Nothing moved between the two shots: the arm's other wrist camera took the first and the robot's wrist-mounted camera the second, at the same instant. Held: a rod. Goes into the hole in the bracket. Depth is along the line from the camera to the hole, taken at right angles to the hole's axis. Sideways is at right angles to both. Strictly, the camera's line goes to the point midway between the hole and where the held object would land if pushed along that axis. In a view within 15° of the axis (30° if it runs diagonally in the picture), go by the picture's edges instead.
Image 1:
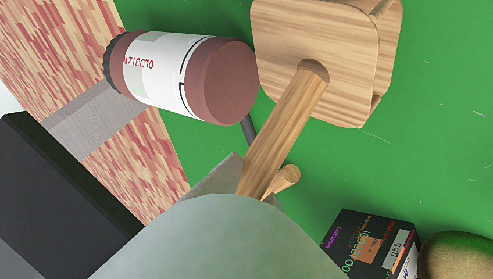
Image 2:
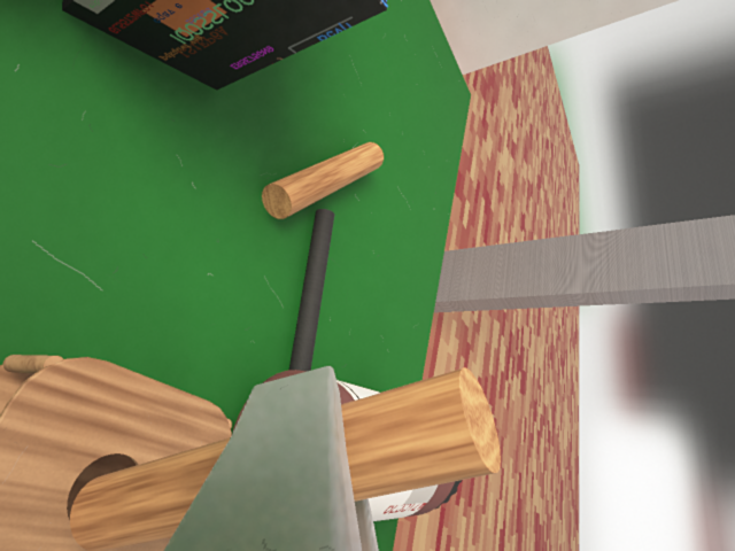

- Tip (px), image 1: (310, 80)
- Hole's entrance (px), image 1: (312, 74)
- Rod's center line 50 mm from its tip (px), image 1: (262, 161)
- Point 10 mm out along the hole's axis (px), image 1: (303, 85)
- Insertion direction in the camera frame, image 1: [0.59, -0.64, 0.50]
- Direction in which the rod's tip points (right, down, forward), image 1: [0.51, -0.82, 0.25]
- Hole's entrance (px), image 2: (107, 492)
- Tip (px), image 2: (105, 511)
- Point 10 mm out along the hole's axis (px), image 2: (127, 499)
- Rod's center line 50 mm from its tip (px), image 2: (255, 474)
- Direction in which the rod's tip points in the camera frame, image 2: [-0.86, 0.36, 0.37]
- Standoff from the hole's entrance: 9 mm
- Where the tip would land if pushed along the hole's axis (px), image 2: (87, 505)
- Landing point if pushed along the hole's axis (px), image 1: (319, 71)
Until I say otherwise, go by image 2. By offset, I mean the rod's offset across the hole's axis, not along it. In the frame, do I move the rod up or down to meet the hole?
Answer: up
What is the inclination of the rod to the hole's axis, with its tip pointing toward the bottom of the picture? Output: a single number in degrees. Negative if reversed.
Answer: +18
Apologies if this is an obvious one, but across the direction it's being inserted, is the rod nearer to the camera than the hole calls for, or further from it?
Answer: nearer
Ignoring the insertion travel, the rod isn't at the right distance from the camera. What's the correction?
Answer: Move it farther from the camera.
